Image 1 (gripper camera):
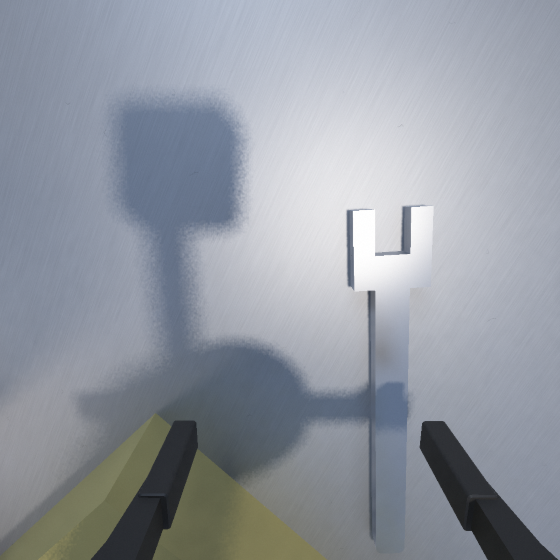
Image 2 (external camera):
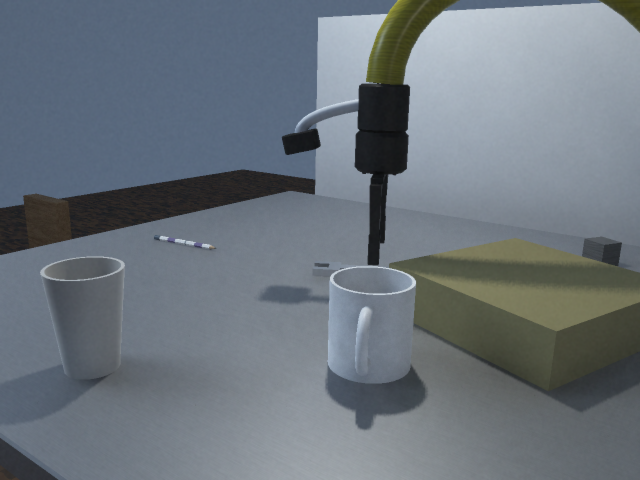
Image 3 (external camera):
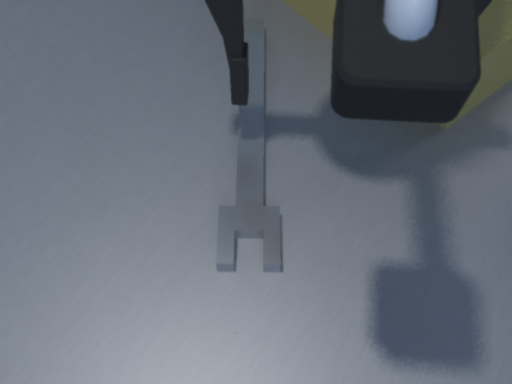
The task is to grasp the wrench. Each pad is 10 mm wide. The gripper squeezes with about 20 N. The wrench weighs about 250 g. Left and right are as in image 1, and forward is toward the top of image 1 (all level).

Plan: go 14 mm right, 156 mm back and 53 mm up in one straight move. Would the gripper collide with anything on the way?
No.
